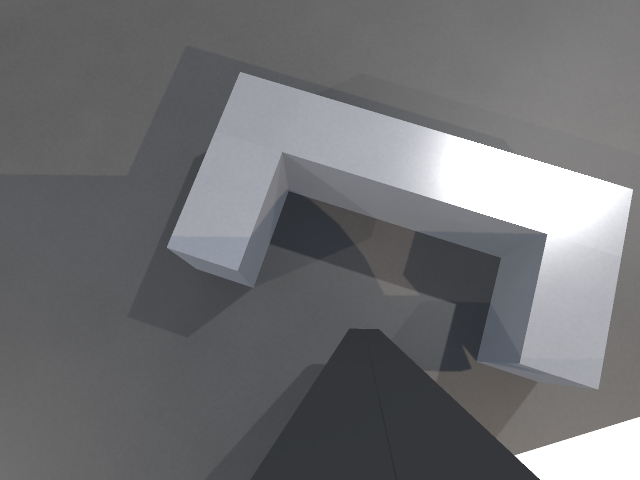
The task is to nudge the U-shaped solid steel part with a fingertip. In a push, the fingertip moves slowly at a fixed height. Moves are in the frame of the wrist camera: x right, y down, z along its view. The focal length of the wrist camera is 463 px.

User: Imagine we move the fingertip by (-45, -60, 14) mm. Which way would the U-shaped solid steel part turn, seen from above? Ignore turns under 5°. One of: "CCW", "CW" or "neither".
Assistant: CW

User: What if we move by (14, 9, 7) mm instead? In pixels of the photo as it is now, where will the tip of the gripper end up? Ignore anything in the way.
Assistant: (422, 377)
